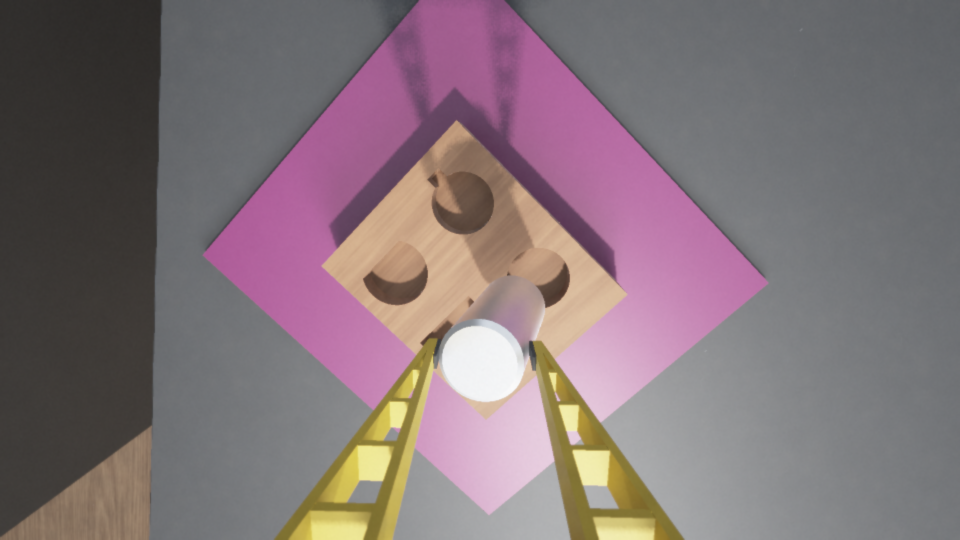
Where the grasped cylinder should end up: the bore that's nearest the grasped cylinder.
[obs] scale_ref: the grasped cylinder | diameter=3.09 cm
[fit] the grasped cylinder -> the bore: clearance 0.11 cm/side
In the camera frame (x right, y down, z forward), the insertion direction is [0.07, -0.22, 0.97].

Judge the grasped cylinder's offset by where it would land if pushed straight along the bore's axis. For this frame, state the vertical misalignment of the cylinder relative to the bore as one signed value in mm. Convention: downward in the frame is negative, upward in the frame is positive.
-7.4 mm
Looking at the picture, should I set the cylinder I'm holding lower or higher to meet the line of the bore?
higher
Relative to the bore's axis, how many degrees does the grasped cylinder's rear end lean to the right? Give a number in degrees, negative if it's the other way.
-10
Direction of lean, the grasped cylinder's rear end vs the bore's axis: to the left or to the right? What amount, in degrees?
Left, 10 degrees
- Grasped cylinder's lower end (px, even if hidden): (513, 305)
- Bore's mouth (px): (538, 278)
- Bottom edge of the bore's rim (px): (537, 308)
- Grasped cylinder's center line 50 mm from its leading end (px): (491, 342)
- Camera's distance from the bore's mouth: 26.4 cm
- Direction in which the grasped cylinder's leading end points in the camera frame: [0.23, -0.22, 0.95]
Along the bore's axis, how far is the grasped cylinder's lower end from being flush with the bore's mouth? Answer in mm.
Hard to tell when looking along the axis: probably 12 to 39 mm. A side view would help.
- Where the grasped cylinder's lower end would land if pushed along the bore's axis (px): (513, 291)
